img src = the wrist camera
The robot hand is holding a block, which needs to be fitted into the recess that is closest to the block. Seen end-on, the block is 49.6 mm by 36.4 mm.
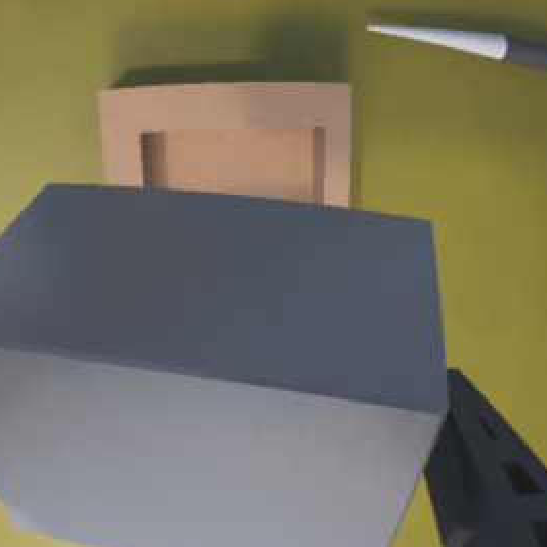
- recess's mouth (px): (235,193)
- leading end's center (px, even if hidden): (230,306)
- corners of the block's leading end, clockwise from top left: (53,184), (427,221), (379,416), (91,371)
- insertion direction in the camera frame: [-0.04, -0.52, 0.85]
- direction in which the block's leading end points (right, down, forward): [0.22, -0.73, 0.65]
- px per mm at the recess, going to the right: 3.5
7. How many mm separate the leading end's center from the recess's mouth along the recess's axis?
Can't tell exactly from nearly end-on: about 82 to 101 mm. A side view would settle it.
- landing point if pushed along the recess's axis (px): (210,189)
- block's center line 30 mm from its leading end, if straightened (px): (250,419)
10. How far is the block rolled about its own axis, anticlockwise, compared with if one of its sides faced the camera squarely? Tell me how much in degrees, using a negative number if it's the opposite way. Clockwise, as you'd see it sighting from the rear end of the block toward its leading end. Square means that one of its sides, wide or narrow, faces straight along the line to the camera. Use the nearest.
14.8
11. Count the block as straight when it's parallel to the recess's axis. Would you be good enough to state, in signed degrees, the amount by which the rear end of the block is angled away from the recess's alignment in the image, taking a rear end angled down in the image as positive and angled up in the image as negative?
+16.2°
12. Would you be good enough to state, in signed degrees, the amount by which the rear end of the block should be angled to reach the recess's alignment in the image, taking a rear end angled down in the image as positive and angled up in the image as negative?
-16.2°
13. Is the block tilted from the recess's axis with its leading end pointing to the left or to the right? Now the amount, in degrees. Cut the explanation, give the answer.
right, 15.2°
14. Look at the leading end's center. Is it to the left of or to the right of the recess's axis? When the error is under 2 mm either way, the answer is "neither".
left
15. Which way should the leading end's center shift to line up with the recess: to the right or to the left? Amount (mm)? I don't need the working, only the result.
right, 7.0 mm
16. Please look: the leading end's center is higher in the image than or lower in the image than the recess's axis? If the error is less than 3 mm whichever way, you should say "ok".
ok
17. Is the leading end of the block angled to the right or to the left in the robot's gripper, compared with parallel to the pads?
right
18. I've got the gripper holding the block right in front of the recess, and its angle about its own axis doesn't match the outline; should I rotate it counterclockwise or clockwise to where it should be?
Rotate it 2.6° counterclockwise.
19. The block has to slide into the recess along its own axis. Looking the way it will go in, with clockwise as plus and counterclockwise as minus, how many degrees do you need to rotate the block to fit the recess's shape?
-2.6°
